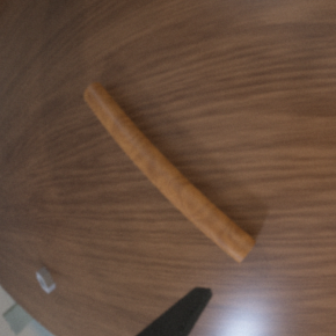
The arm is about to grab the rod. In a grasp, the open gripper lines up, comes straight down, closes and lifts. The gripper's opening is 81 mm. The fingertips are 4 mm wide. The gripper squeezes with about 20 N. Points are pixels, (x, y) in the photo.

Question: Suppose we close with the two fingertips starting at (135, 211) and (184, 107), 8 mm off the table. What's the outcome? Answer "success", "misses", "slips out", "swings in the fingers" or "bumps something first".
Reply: success
